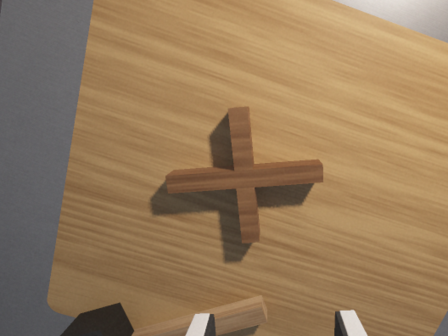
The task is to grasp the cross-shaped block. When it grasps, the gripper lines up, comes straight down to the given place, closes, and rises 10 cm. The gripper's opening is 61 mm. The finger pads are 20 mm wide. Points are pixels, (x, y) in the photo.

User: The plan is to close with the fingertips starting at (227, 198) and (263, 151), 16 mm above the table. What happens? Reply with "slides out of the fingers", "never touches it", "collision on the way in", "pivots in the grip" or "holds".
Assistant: holds
